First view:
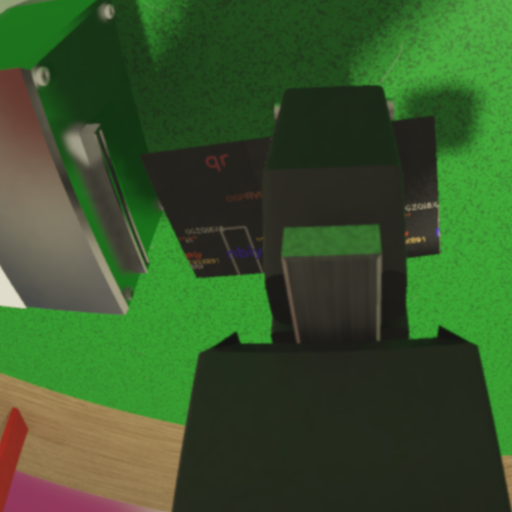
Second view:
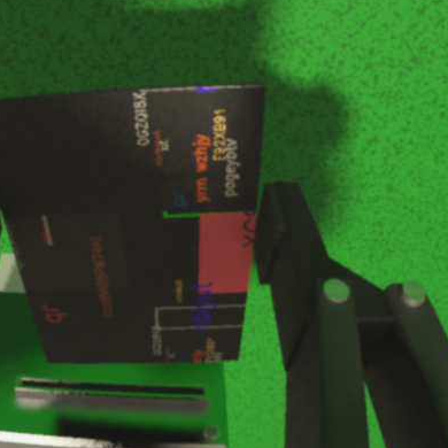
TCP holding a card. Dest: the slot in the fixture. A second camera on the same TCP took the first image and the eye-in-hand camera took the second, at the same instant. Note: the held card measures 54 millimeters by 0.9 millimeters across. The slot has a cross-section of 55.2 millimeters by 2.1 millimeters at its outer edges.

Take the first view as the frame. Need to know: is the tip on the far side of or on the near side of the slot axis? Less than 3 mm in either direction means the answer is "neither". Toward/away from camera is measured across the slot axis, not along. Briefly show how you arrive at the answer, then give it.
The first view: tip at [169, 222], slot at [124, 205]
The second view: tip at [142, 362], slot at [112, 387]
Let g be the gap along the axis, d the offset away from the first view's camera, and s the offset downward in the first view
s ≈ 5.5 mm
In the first view it looks 14.7 mm out along the axis: 0.91 g + 0.42 d - 0.01 s = 14.7
In the second view it looks 8.1 mm across the axis (right is positive): 0.68 d + 0.74 s = 8.1
Solving: g = 13.5 mm, d = 5.9 mm
So: Far side

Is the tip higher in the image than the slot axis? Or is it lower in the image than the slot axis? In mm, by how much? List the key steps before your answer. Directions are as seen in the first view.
Tip at [169, 222], slot at [124, 205]
Gap along the axis ≈ 13.5 mm
Pushed straight in, it lands at [132, 222]
Its miss has a component of 16.8 px toward the bottom of the picture
Scale that way ≈ 3.07 px/mm
Offset = 16.8 / 3.07 = 5.5 mm
So: 5.5 mm lower

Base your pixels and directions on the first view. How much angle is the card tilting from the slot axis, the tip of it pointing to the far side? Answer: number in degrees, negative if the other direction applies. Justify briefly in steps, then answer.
If it were straight, the card would be seen about 70° from end-on
It's seen about 66° from end-on
Its tail end leans 70 - 66 = 4° to the near side, so its tip points to the far side
So: 4
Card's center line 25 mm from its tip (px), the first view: [242, 215]
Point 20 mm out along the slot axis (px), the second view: [114, 350]
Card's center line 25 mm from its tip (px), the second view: [137, 307]
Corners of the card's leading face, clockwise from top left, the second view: [53, 361], [233, 358], [233, 361], [52, 364]
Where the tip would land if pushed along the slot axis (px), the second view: [139, 386]

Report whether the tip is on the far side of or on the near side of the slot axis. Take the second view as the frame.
Far side

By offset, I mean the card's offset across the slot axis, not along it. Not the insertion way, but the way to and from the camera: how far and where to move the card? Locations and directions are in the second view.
1.0 mm closer to the camera
